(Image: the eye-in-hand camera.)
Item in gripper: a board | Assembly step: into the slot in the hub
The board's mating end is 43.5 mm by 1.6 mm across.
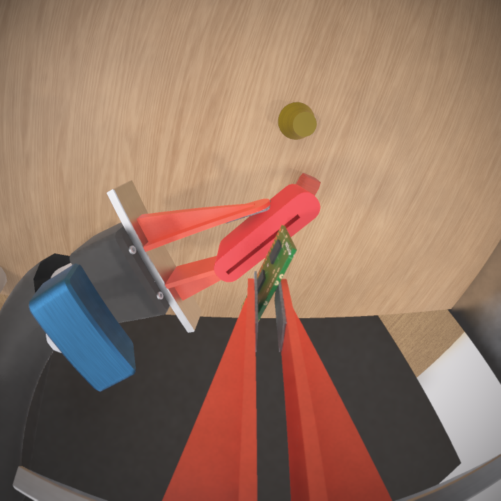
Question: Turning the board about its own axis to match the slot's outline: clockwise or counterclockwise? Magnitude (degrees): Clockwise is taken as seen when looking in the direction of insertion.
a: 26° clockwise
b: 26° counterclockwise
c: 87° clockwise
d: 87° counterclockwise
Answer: a

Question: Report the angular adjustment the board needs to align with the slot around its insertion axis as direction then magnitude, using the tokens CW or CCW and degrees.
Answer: CW 26

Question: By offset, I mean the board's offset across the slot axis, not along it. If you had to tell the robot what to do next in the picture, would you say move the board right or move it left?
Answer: I'd say move it right.

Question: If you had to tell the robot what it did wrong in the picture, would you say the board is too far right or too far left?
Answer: I'd say it's too far left.

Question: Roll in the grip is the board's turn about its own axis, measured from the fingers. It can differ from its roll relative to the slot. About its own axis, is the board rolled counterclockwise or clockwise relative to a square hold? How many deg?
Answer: Clockwise, 23°

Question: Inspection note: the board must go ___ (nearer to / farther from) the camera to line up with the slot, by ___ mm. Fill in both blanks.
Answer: Nearer to, 8 mm

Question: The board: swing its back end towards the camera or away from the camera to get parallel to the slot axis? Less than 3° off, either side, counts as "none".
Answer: none

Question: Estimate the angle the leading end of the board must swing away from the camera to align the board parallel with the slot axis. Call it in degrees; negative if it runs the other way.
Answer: -2
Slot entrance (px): (261, 245)
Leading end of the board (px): (261, 268)
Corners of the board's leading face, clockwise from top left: (281, 224), (284, 226), (244, 306), (241, 305)
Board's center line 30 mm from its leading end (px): (265, 303)
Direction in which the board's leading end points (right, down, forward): [0.00, -0.36, 0.93]
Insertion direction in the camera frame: [-0.02, -0.39, 0.92]
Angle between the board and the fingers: 12°
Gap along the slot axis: 8 mm
